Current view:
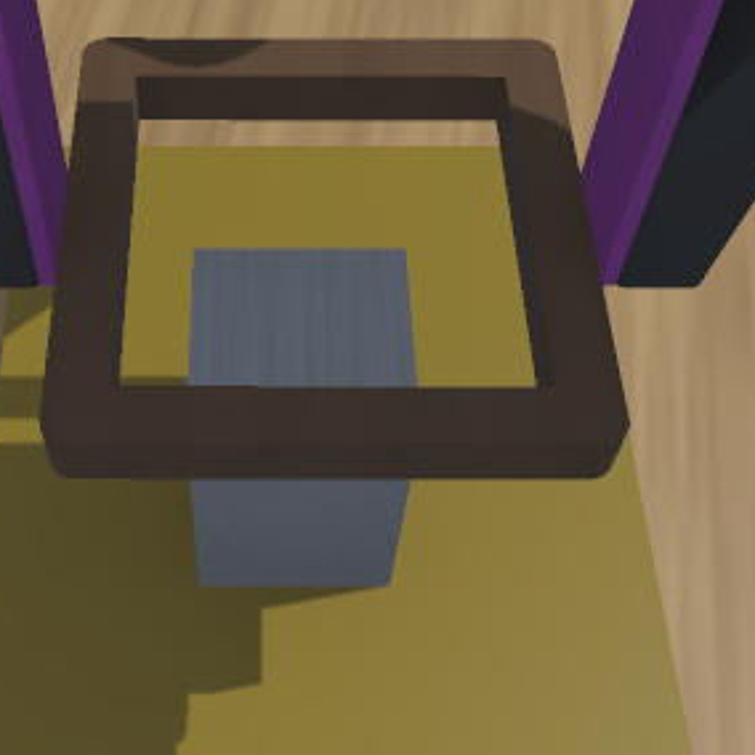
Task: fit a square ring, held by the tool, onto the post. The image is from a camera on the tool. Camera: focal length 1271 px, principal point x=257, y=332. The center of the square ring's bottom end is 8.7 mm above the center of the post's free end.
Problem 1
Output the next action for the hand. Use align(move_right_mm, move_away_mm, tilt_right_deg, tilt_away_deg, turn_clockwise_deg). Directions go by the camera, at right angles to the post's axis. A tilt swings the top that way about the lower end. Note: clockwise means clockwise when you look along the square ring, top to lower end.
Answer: align(-1.4, -1.0, 0, 0, 0)
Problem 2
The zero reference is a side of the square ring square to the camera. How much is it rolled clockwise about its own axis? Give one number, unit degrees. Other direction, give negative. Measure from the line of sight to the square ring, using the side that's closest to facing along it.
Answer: -5
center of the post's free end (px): x=301, y=334
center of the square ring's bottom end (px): x=323, y=259
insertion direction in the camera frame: [0.00, 0.58, 0.82]
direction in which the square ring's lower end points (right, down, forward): [0.00, 0.58, 0.81]
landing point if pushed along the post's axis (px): x=318, y=325
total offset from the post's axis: 2 mm
